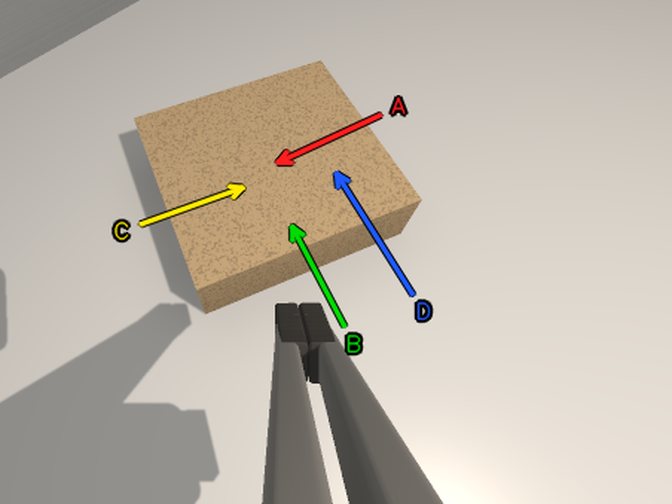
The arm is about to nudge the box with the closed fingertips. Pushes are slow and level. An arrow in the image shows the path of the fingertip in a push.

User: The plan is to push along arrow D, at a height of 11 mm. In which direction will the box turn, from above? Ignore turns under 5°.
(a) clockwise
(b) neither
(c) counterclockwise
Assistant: c
